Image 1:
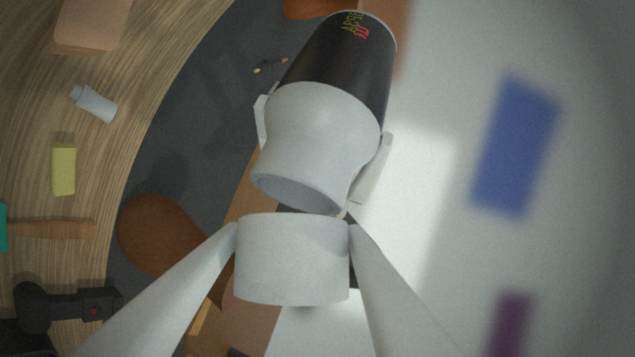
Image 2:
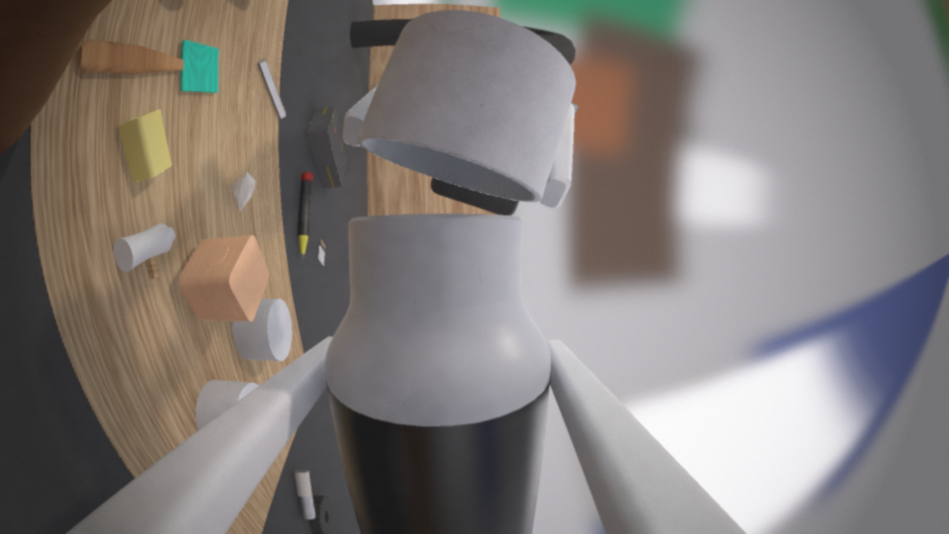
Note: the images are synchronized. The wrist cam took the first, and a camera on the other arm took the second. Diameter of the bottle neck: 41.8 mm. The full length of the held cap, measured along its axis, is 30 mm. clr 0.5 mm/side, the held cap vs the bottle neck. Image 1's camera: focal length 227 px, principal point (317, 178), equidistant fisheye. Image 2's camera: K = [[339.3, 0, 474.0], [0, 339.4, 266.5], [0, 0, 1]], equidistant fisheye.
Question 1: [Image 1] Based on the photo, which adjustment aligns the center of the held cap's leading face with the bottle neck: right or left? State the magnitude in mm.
Left, 3.5 mm
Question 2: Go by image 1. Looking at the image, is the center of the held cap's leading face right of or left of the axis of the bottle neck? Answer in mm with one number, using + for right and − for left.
3.5
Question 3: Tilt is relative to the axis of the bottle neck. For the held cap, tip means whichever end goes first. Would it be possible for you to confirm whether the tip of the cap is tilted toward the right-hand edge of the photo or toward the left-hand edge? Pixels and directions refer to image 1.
It is tilted toward the left-hand edge.
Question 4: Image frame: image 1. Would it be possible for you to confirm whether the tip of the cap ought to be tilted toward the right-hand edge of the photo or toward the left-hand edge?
It ought to be tilted toward the right-hand edge.
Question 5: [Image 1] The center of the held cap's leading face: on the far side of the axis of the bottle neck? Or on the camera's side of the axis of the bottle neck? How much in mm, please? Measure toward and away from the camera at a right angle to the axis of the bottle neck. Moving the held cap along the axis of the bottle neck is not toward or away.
Far side, 1.9 mm
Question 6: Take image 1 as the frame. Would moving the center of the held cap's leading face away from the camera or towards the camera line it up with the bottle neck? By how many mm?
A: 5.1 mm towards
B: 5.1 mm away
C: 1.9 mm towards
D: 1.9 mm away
C
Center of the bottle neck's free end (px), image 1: (294, 197)
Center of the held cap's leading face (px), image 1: (292, 224)
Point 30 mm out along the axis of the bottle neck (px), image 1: (268, 265)
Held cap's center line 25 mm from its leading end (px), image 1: (291, 285)
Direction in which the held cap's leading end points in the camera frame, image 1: [0.01, -0.93, 0.37]
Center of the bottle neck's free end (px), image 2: (435, 217)
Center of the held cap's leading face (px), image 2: (448, 171)
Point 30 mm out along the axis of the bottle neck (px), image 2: (436, 101)
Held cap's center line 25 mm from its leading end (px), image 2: (480, 80)
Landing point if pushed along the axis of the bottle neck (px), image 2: (448, 217)
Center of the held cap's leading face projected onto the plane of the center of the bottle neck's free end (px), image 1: (301, 201)
